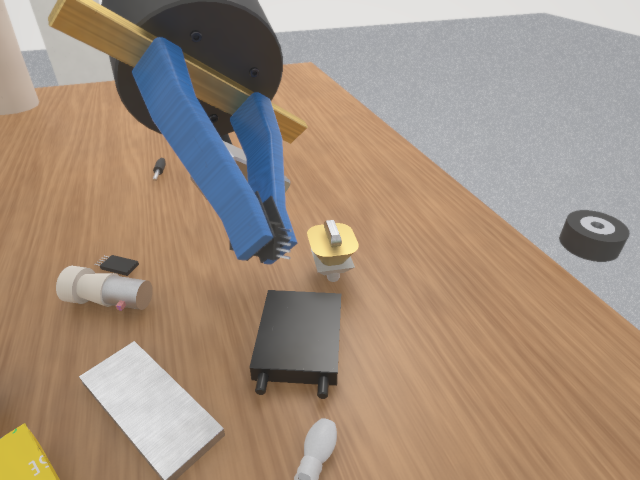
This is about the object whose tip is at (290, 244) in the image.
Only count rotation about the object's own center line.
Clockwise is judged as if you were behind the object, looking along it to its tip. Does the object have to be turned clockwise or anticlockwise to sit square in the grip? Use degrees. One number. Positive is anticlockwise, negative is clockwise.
16

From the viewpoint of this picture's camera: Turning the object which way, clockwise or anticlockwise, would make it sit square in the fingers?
clockwise
